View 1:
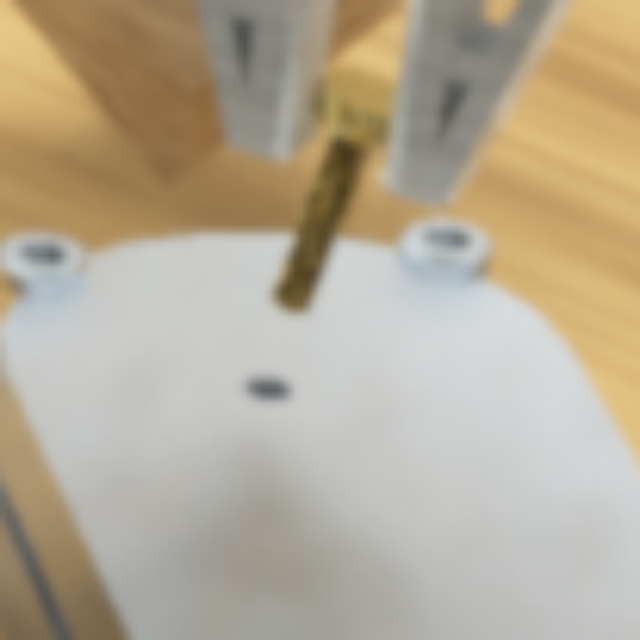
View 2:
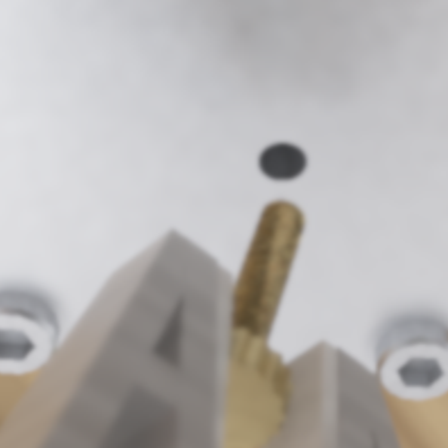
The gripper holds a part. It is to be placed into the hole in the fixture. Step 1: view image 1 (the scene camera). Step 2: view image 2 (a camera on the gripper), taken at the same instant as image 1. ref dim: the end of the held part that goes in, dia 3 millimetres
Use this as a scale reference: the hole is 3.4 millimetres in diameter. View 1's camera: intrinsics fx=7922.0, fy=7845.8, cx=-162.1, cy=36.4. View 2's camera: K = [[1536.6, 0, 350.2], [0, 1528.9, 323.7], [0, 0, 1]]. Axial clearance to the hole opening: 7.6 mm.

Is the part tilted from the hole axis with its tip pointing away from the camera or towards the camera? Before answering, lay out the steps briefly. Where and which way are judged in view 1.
If it were straight, the part would be seen about 62° from end-on
It's seen about 65° from end-on
Its rear end leans 65 - 62 = 3° away from the camera, so its tip points towards the camera
So: Towards

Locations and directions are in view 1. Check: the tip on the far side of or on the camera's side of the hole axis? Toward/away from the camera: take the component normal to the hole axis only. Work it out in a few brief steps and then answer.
View 1: tip at [289, 304], hole at [268, 389]
View 2: tip at [283, 217], hole at [282, 162]
Let g be the gap along the axis, d the offset away from view 1's camera, and s the offset to the right in view 1
s ≈ 0.8 mm
In view 1 it looks 6.0 mm out along the axis: 0.87 g + 0.49 d = 6.0
In view 2 it looks 0.0 mm across the axis (right is positive): -0.44 d - 0.9 s = 0.0
Solving: g = 7.8 mm, d = -1.6 mm
So: Camera's side

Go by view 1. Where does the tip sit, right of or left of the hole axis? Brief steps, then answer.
Tip at [289, 304], hole at [268, 389]
Gap along the axis ≈ 7.6 mm
Pushed straight in, it lands at [277, 400]
Its miss has a component of 10.9 px right
Scale that way ≈ 14.52 px/mm
Offset = 10.9 / 14.52 = 0.8 mm
So: Right

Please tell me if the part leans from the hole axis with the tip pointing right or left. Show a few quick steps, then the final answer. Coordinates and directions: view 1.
Tip at [289, 304]
10 mm back along its center line: [336, 181]
If it were straight, that would be at [304, 177]
The difference has a component of 32.9 px right
At about 14.75 px/mm, that's 32.9 / 14.75 = 2.2 mm
Its rear end leans asin(2.2 / 10) = 13° that way, so its tip points left
So: Left

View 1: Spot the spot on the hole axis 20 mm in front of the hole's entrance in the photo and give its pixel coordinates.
[297, 135]

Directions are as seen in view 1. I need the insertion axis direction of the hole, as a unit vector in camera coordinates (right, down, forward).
[-0.08, 0.89, 0.45]

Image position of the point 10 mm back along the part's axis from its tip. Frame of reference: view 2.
[248, 320]

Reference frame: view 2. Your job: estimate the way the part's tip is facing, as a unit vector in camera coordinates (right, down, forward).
[0.17, -0.64, 0.75]

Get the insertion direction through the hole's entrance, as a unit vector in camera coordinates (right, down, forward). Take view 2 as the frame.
[-0.05, -0.69, 0.72]

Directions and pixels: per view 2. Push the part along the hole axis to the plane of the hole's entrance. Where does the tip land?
[281, 142]
